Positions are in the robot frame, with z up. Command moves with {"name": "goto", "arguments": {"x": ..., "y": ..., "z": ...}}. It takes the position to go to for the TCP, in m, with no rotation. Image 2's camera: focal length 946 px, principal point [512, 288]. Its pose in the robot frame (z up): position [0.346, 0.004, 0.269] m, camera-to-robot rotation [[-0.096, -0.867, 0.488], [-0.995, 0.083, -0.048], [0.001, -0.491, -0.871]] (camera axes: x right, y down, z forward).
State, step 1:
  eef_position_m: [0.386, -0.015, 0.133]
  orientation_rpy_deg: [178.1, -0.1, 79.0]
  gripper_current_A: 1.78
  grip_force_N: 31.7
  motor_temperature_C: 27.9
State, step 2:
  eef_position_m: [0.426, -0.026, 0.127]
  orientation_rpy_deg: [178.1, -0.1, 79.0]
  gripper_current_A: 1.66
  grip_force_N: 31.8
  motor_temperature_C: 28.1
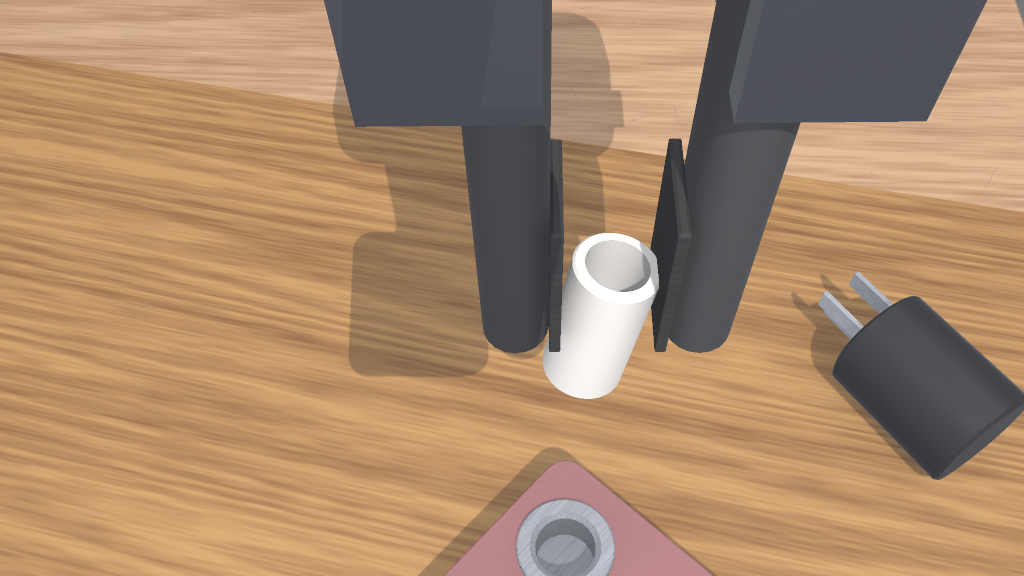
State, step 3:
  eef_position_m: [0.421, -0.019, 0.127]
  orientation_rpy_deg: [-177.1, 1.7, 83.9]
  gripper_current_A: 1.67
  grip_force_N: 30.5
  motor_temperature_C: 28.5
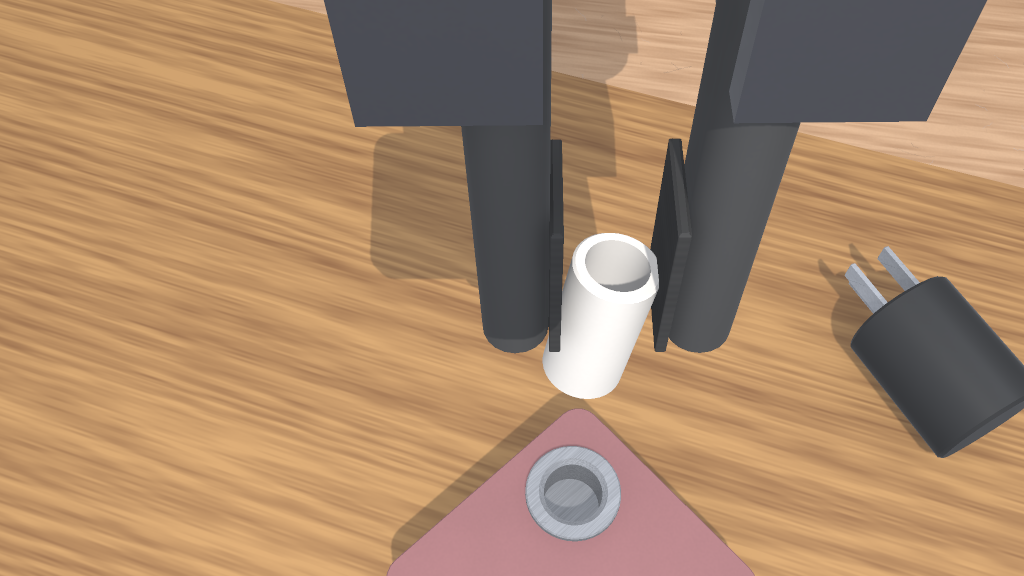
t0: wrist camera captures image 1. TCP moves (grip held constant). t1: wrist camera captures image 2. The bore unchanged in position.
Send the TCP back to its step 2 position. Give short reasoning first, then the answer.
Now at [0.421, -0.019, 0.127]
Move by [0.005, -0.007, 0.000]
x: 0.421 + 0.005 = 0.426
y: -0.019 - 0.007 = -0.026
z: 0.127 + 0.000 = 0.127
Answer: {"name": "goto", "arguments": {"x": 0.426, "y": -0.026, "z": 0.127}}
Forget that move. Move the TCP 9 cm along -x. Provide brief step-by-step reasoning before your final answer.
Now at [0.421, -0.019, 0.127]
Move by [-0.090, 0.000, 0.000]
x: 0.421 - 0.090 = 0.331
y: -0.019 + 0.000 = -0.019
z: 0.127 + 0.000 = 0.127
Answer: {"name": "goto", "arguments": {"x": 0.331, "y": -0.019, "z": 0.127}}
